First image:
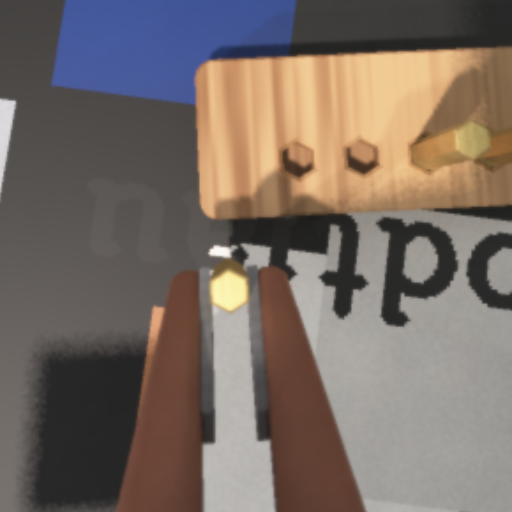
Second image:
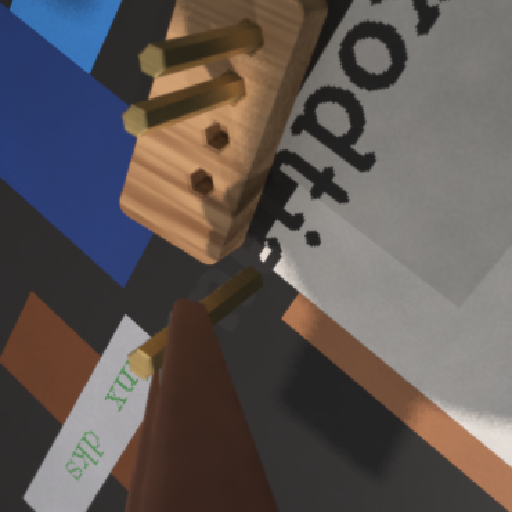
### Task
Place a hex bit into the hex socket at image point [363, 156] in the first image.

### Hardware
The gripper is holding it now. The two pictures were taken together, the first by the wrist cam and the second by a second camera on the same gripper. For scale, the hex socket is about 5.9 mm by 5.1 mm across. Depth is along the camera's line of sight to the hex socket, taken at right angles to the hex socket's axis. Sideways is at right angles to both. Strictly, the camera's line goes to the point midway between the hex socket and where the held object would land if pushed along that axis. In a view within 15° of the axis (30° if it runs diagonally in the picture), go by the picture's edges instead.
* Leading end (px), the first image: (228, 274)
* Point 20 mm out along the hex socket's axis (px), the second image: (157, 161)
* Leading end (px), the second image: (252, 278)
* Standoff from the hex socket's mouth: 1.3 mm
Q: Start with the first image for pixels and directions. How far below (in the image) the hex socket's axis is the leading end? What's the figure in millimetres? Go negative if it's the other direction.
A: 18.6
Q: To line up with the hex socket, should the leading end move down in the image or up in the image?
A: Up
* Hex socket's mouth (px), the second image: (215, 136)
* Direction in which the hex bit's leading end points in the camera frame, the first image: [-0.02, 0.17, 0.99]
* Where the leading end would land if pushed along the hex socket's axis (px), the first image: (228, 274)
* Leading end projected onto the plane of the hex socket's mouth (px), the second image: (255, 276)
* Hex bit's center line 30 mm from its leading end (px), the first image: (229, 287)
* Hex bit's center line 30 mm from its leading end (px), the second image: (167, 343)
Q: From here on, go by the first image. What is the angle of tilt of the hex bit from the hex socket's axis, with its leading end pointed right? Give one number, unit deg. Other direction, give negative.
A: 1
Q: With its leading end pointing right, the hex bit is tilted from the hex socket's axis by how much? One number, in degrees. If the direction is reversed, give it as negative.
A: 1
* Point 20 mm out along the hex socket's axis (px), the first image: (382, 148)
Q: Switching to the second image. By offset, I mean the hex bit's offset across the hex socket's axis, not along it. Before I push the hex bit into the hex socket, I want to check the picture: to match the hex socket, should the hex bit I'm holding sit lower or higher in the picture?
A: higher
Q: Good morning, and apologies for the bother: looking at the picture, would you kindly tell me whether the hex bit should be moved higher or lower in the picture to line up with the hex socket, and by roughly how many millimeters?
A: Higher, by 27.2 mm
